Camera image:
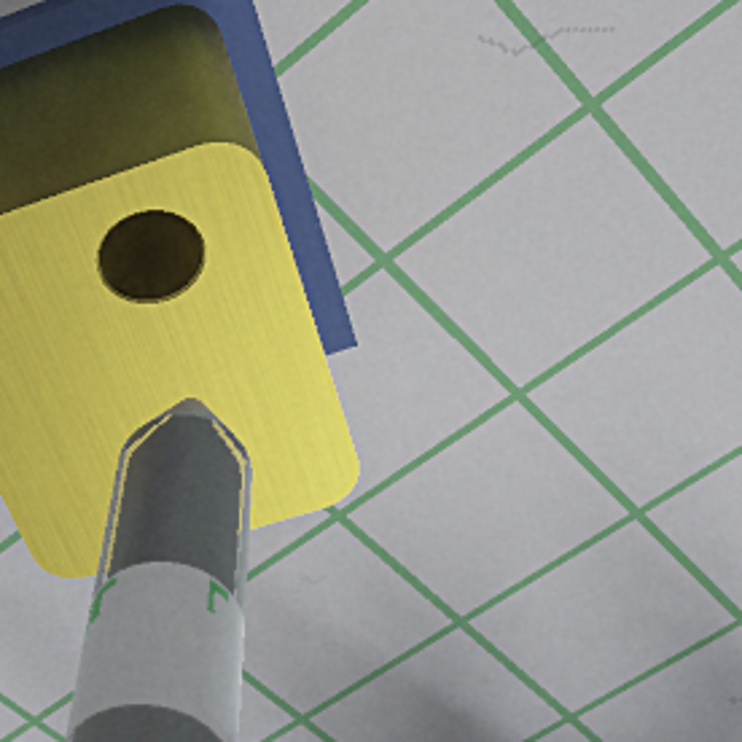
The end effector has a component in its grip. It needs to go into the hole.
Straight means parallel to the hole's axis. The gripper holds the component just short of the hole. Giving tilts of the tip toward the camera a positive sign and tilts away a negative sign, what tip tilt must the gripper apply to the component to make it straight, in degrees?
+8°

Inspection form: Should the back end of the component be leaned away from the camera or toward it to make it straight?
The back end should be leaned 8° away from the camera.

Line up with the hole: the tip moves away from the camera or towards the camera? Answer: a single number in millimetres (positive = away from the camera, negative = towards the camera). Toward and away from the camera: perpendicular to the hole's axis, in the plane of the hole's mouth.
11

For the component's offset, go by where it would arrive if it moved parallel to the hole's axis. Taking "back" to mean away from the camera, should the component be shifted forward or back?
back

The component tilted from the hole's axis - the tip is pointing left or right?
Right
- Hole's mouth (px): x=150, y=258
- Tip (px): x=191, y=411
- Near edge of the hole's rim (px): x=142, y=213
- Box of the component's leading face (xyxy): [176, 397, 207, 424]
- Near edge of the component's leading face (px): x=189, y=397
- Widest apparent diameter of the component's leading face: 32 px
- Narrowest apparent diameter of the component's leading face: 27 px
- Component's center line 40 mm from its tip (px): x=161, y=659
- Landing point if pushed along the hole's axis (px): x=146, y=181
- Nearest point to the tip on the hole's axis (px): x=195, y=496
